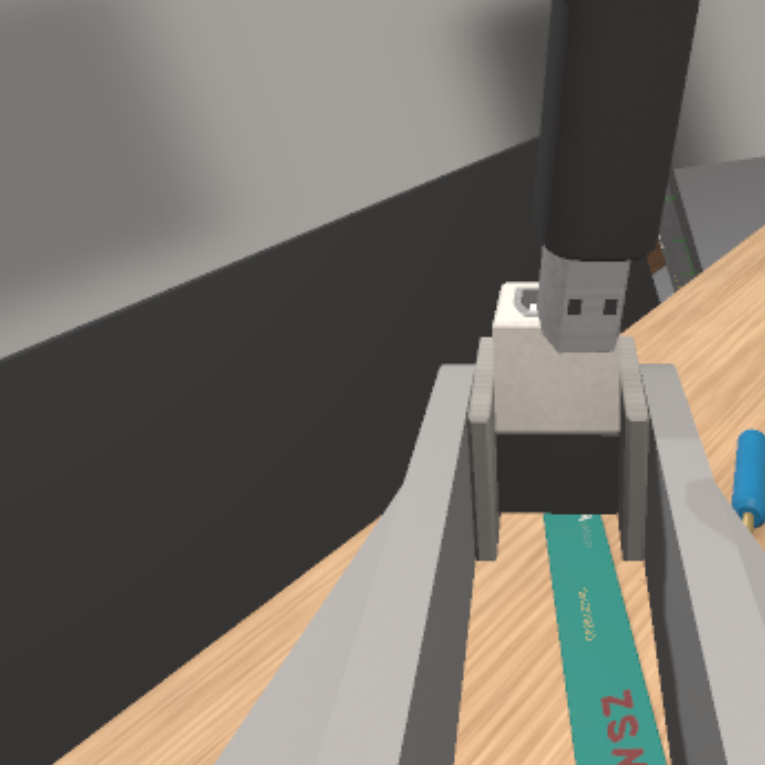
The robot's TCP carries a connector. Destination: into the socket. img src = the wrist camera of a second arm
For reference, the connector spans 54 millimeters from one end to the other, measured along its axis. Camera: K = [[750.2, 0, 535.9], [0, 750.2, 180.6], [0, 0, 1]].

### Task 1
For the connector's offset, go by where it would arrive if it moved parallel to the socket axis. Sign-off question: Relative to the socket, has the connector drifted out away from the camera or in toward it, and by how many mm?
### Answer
In toward the camera, 11 mm

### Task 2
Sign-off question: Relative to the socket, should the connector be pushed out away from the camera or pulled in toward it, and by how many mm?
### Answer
Out away from the camera, 11 mm

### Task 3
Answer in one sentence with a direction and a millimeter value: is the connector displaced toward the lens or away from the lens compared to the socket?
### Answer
It is displaced 11 mm toward the lens.

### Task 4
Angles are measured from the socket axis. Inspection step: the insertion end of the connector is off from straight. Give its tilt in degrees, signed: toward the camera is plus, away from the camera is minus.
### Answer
-14°

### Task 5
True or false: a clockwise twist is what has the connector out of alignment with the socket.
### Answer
False

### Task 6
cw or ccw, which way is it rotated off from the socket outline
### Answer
ccw

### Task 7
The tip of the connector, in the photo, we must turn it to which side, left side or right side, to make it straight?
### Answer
right

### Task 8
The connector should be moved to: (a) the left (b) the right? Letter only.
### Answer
a
